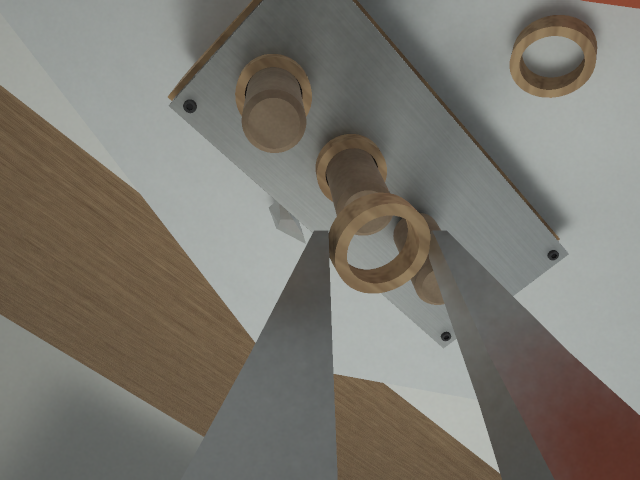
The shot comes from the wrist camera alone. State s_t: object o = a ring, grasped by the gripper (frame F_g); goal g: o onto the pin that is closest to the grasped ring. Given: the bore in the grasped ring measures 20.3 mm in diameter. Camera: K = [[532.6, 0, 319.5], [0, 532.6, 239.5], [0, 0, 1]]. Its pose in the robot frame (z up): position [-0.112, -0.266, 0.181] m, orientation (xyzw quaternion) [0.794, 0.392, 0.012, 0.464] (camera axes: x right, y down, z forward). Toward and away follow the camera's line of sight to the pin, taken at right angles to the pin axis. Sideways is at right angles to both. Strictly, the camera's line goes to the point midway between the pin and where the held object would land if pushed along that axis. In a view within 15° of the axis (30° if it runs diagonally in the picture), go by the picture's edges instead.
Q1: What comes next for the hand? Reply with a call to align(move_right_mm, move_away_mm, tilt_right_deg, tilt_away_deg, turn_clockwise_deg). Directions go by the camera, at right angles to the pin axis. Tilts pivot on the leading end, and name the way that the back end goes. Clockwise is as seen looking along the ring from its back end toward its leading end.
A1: align(0.6, 4.7, -10, -4, 0)

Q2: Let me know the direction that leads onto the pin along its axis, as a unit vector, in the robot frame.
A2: [0.00, -0.57, -0.82]

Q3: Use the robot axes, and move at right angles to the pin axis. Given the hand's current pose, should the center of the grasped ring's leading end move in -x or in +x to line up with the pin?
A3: +x

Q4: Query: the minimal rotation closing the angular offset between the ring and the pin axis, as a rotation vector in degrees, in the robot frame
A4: [7, -6, 4]

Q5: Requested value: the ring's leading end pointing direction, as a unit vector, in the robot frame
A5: [-0.13, -0.67, -0.73]
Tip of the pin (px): x=366, y=212
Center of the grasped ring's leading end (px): x=373, y=237
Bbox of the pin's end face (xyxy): [343, 190, 389, 232]
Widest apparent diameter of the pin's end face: 47 px
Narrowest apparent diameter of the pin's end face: 42 px
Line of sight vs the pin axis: 26°
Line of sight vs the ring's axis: 35°
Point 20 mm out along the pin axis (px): x=377, y=240
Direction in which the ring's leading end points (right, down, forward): [-0.26, -0.45, 0.85]
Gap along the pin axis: 26 mm
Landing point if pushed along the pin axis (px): x=360, y=200
